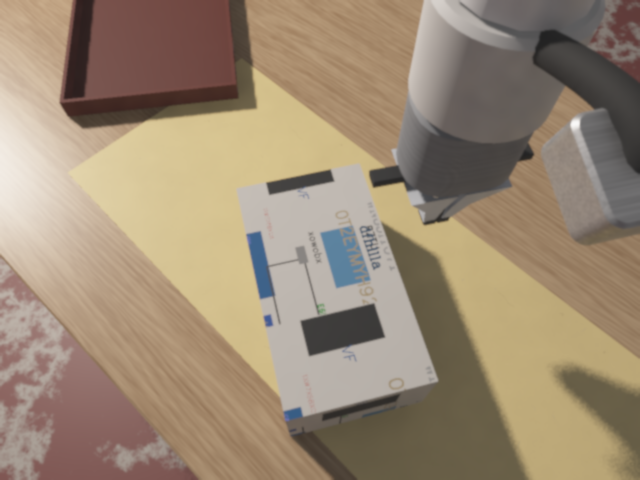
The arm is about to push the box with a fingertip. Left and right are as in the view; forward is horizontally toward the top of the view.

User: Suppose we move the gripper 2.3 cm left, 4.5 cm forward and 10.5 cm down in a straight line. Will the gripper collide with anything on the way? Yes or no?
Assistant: Yes
